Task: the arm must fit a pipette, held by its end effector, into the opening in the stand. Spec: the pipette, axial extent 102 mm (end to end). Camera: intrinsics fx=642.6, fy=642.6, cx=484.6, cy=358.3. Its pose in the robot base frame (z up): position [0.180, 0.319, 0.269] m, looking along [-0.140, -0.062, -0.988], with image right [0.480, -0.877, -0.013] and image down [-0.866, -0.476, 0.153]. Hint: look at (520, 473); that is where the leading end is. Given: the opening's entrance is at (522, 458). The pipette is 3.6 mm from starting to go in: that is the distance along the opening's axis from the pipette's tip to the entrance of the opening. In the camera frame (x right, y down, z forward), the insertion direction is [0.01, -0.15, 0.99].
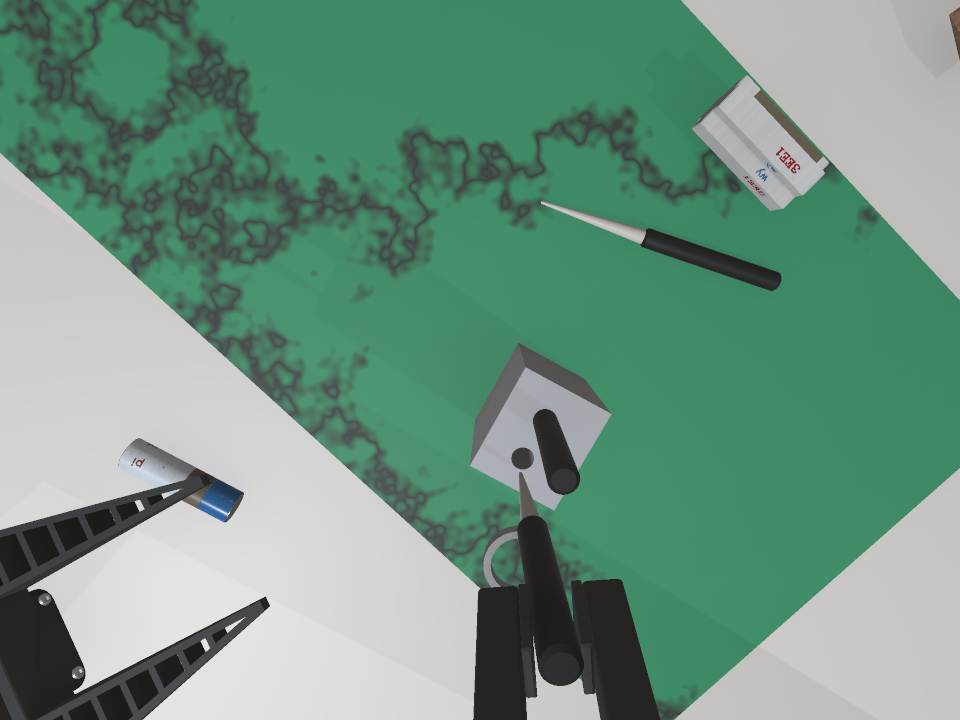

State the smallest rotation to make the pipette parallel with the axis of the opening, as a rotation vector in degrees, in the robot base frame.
[-1, -1, 0]

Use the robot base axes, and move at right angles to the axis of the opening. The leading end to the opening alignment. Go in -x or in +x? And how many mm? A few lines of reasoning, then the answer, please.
Move right ≈ 1.4 mm, along [0.60, -0.80, 0.00]
Move away from the camera ≈ -3.9 mm, along [-0.80, -0.60, 0.00]
x: 1.4 × 0.6 + -3.9 × -0.8 = 4.0 mm
So: 4.0 mm +x

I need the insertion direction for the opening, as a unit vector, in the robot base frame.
[0.00, 0.00, -1.00]

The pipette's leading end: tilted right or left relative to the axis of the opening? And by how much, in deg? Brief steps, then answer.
Leading end at (520, 473)
50 mm back along its center line: (534, 539)
If it were straight, that would be at (528, 539)
The difference has a component of 5.6 px right
At about 3.99 px/mm, that's 5.6 / 3.99 = 1.4 mm
Its rear end leans asin(1.4 / 50) = 2° that way, so its leading end points left
So: 2 deg left

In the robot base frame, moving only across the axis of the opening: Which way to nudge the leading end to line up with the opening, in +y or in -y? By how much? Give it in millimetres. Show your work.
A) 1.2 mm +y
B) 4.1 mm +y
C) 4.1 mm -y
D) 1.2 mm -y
Move right ≈ 1.4 mm, along [0.60, -0.80, 0.00]
Move away from the camera ≈ -3.9 mm, along [-0.80, -0.60, 0.00]
y: 1.4 × -0.8 + -3.9 × -0.6 = 1.2 mm
So: A

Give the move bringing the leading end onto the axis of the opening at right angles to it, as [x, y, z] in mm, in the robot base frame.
[3.9, 1.2, 0.0]

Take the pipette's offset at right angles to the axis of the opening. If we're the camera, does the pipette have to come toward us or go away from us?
toward us

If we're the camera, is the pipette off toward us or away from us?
away from us
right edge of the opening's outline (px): (534, 457)
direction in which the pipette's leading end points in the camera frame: [-0.02, -0.15, 0.99]
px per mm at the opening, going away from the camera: 2.9
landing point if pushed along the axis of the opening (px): (520, 470)
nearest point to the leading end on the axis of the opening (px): (523, 461)
